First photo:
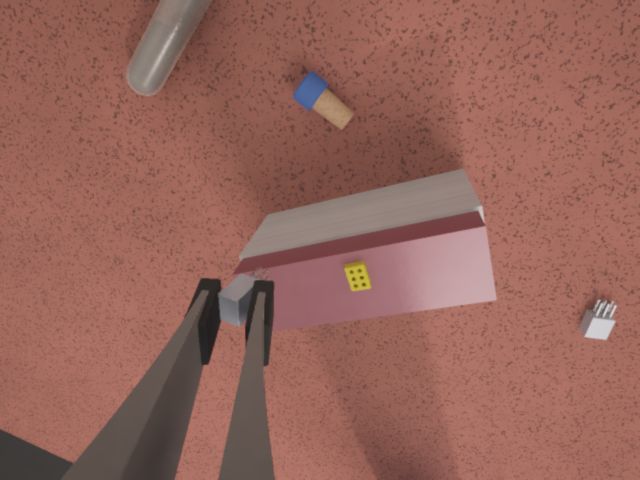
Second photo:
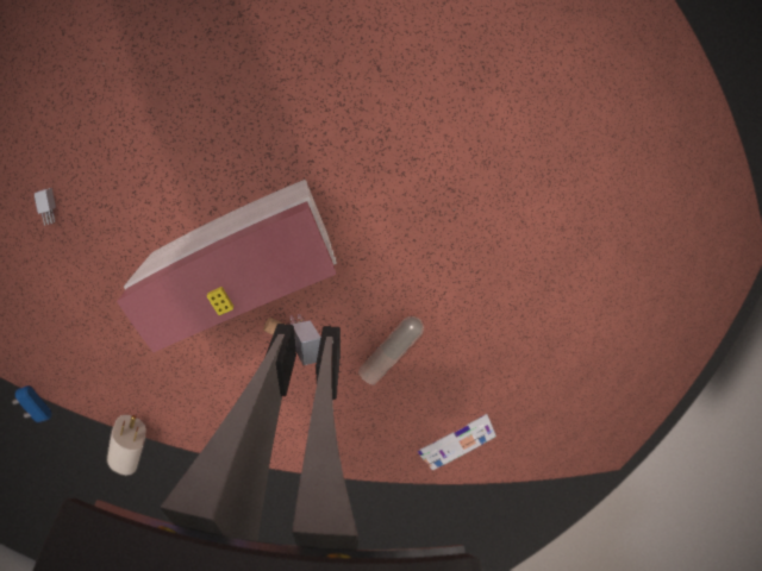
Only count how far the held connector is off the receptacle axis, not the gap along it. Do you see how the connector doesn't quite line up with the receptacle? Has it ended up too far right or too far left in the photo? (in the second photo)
It's ended up too far right.

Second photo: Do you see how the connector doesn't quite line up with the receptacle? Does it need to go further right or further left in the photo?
It needs to go further left.

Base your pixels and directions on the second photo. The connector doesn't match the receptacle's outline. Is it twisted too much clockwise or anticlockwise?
clockwise

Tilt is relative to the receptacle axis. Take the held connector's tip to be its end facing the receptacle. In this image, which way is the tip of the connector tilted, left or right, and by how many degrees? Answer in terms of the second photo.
Left, 13.7 degrees

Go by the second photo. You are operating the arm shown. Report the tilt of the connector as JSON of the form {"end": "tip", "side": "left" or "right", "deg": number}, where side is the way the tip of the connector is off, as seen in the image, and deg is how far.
{"end": "tip", "side": "left", "deg": 13.7}
